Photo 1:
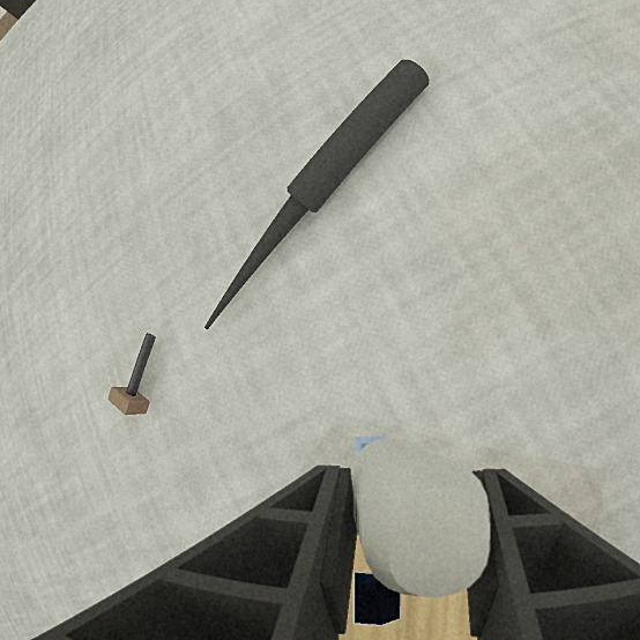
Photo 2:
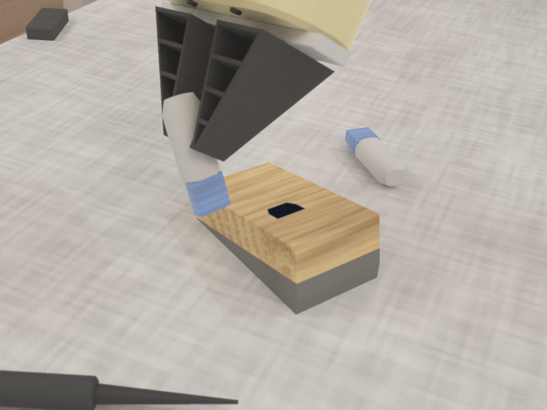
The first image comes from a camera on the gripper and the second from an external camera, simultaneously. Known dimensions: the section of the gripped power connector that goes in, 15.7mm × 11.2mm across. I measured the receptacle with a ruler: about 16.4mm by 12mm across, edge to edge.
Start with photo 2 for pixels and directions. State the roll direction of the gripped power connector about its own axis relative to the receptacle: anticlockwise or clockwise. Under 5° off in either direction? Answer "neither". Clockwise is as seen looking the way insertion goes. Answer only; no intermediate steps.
neither

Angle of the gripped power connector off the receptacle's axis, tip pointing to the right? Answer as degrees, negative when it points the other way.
10

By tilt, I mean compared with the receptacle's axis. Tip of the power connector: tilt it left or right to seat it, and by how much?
Left by 10°

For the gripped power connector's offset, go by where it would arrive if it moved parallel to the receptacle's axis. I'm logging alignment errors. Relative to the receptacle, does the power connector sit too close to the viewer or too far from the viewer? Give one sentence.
It sits too close to the viewer.

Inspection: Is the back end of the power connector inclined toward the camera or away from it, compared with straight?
The back end is inclined 7° away from the camera.

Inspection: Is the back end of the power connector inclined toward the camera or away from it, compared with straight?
The back end is inclined 7° away from the camera.
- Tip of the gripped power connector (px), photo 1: (380, 471)
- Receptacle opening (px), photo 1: (377, 600)
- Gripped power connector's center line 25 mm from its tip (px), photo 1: (399, 495)
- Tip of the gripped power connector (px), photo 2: (210, 209)
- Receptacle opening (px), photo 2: (284, 209)
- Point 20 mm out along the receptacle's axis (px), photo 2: (282, 171)
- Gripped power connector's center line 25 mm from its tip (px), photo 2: (195, 156)
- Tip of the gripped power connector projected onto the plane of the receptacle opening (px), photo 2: (213, 234)
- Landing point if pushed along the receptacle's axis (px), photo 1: (384, 460)

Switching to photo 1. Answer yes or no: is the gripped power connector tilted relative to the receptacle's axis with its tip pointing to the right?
No
